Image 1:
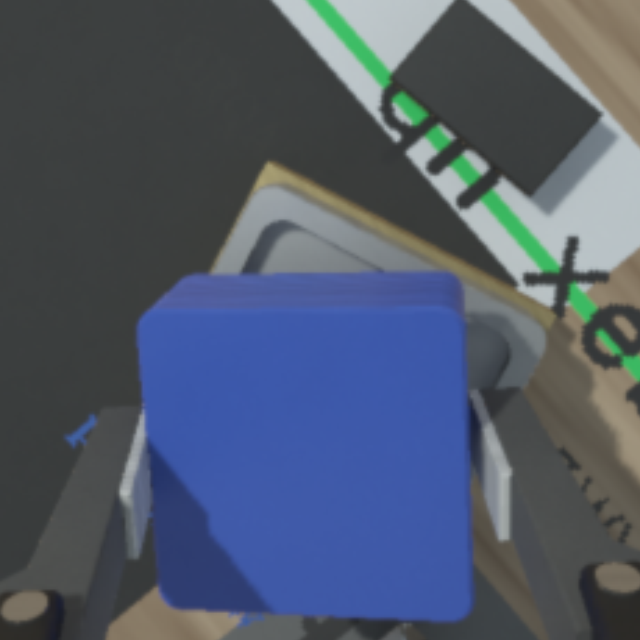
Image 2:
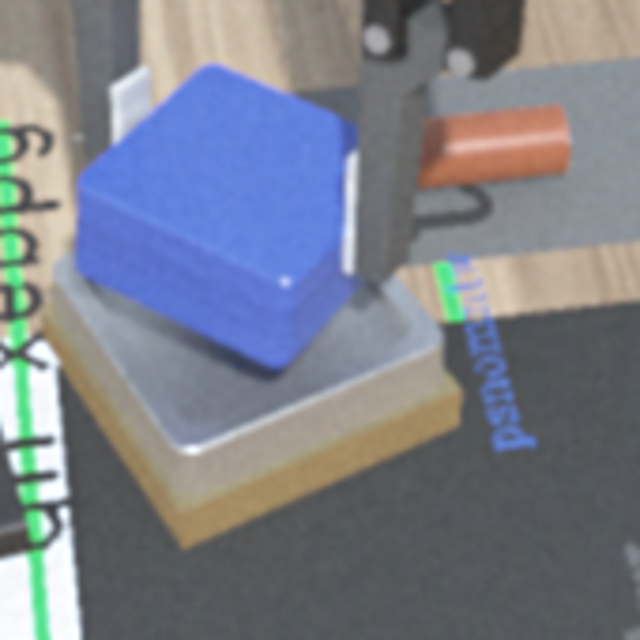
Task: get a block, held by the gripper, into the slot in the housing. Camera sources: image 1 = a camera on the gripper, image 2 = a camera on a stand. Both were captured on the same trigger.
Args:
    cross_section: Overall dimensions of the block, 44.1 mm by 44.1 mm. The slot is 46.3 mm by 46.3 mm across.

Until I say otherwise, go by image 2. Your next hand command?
Tilt the block's back end 7° left and 3° towards the camera, pivoting on its leading end. Roll it 30° clockwise, as seen from its back end. Move the block 1.1 mm away from the camera. Then push it straight in.
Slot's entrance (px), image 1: (330, 396)
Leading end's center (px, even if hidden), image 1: (323, 410)
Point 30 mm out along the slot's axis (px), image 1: (316, 452)
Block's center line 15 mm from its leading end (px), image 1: (309, 451)
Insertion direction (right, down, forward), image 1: [0.11, -0.04, 0.99]
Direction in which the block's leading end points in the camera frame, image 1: [0.16, -0.16, 0.97]
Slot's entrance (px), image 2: (245, 299)
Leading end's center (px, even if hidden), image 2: (239, 253)
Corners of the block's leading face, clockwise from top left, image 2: (71, 269), (202, 146), (401, 237), (280, 371)
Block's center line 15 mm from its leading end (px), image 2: (246, 189)
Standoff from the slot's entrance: 13.2 mm
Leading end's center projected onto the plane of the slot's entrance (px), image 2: (242, 304)
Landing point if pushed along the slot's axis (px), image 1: (328, 389)
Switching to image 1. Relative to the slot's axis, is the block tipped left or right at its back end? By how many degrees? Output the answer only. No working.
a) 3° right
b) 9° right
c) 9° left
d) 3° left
d
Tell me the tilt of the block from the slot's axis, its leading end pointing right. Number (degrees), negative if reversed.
3
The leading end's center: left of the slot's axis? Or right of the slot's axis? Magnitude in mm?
Left, 0.2 mm
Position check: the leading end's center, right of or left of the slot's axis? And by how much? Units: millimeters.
Left, 0.2 mm
